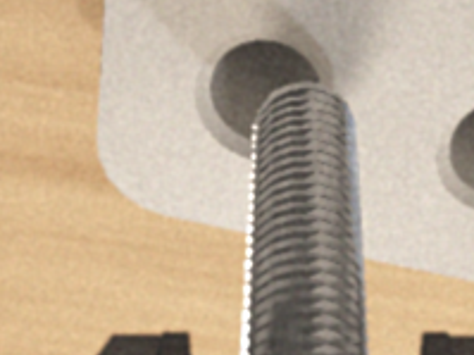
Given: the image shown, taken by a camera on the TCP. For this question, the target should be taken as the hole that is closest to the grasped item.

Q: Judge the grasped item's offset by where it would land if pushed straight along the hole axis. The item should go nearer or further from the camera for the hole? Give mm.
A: Further, 1.1 mm.
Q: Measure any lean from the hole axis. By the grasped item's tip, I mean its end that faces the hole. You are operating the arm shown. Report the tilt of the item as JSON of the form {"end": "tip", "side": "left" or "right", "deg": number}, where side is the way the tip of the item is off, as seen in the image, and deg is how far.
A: {"end": "tip", "side": "left", "deg": 4}
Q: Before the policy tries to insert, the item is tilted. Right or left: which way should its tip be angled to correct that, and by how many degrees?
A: Right, 4 degrees
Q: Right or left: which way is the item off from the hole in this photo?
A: It's off to the right.
